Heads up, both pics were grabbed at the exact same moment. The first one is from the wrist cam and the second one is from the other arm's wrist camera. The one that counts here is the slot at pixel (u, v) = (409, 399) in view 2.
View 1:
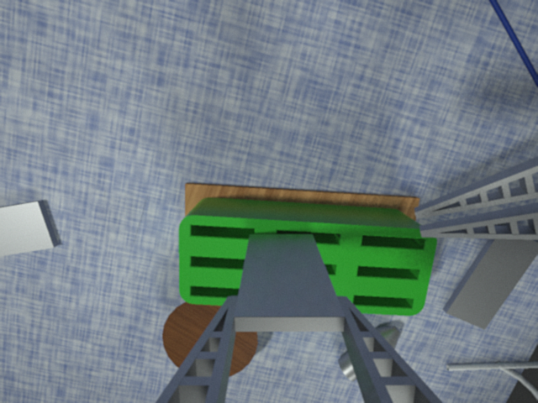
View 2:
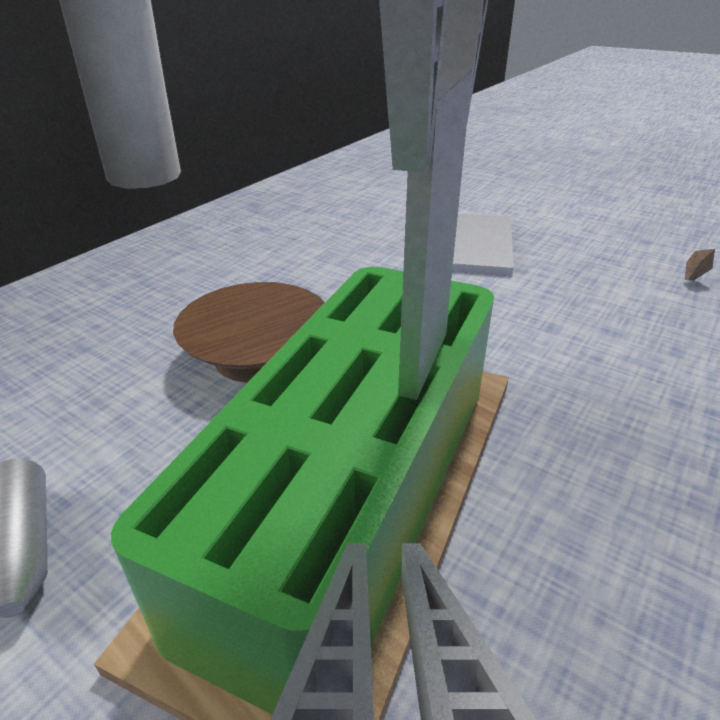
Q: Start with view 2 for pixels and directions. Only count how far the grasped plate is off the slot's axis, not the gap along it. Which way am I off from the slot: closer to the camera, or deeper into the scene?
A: Deeper into the scene.
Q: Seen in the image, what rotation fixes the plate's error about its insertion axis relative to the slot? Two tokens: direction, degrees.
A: clockwise 4
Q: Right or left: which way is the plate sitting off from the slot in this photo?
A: right
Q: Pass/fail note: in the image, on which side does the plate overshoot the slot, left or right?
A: Right
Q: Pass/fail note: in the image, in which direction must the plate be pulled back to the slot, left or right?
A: Left
